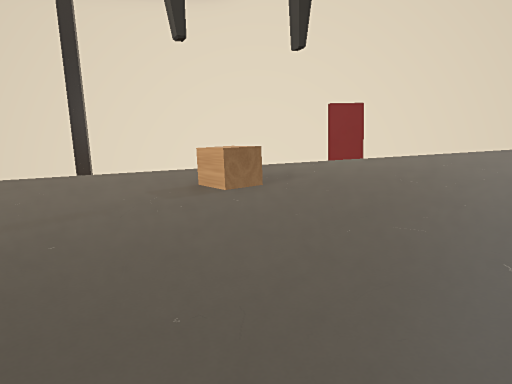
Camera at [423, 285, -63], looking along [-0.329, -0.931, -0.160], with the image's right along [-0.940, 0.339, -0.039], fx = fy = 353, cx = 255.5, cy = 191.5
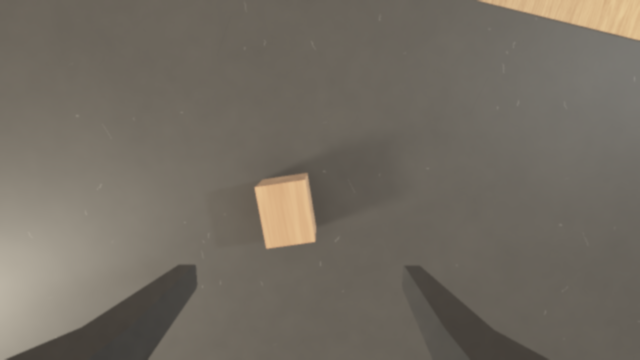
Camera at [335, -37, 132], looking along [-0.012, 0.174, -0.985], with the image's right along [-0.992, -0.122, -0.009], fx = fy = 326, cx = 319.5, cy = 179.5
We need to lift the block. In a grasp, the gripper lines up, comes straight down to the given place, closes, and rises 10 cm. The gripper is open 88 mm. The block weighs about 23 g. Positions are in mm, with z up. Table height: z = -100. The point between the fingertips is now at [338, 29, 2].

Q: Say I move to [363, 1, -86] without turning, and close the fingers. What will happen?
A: It slips out as the fingers close.

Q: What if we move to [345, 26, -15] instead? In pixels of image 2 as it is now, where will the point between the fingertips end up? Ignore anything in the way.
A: [286, 252]

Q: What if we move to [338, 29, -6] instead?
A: [300, 267]
